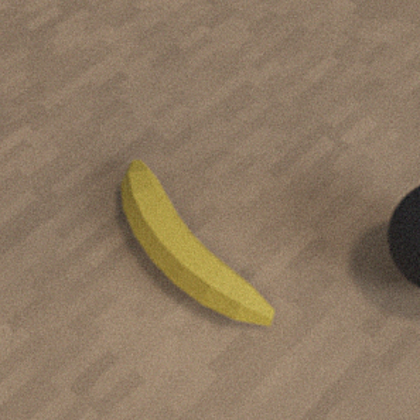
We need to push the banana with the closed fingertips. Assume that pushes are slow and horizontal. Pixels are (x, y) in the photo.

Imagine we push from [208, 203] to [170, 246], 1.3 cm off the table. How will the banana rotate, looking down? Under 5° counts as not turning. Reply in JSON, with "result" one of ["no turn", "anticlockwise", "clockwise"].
{"result": "anticlockwise"}
